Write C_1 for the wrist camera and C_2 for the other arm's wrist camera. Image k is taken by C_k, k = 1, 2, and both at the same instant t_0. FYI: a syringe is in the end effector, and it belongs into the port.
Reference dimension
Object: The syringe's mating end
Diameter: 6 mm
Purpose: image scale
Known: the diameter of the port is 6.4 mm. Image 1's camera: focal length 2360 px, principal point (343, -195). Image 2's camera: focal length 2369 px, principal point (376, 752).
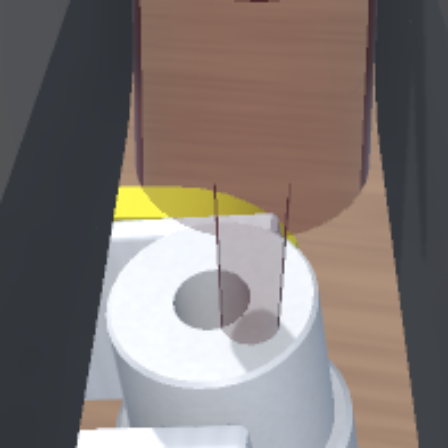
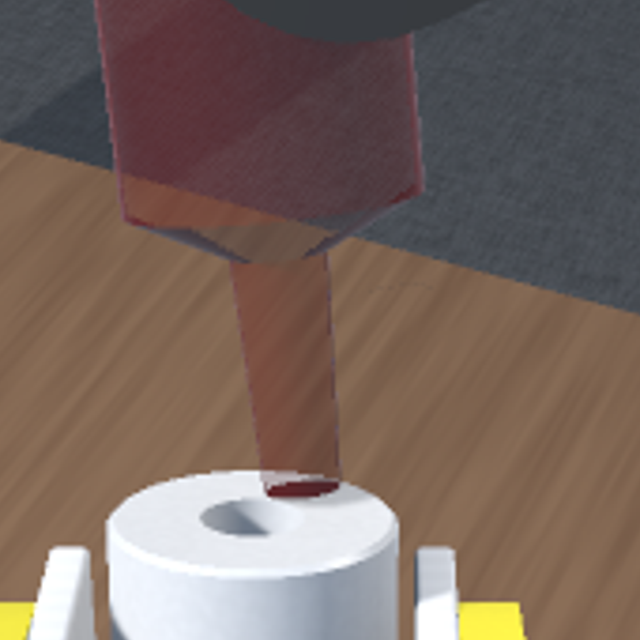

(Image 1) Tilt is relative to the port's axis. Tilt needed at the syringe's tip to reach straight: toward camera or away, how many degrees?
Away, 4°
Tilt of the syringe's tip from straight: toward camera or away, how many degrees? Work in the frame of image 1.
Toward, 4°
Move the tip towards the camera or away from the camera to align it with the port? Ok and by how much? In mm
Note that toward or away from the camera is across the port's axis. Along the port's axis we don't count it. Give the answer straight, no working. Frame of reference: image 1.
4 mm away
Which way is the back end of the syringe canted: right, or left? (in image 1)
It's canted right.
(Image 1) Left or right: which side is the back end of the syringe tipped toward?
Right
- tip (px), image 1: (250, 323)
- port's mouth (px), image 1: (211, 299)
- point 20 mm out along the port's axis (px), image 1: (180, 128)
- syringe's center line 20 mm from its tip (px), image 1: (253, 133)
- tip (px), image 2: (302, 489)
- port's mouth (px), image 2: (253, 517)
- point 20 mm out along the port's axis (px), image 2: (250, 185)
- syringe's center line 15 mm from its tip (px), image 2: (277, 244)
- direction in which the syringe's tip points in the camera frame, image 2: [0.09, 0.94, 0.34]
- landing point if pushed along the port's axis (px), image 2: (302, 497)
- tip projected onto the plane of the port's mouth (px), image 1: (250, 327)
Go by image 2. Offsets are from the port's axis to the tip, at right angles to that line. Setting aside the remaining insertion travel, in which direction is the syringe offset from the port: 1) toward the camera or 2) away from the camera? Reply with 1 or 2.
2
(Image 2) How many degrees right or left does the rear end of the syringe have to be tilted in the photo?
6° right.
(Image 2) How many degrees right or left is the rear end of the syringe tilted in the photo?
6° left.
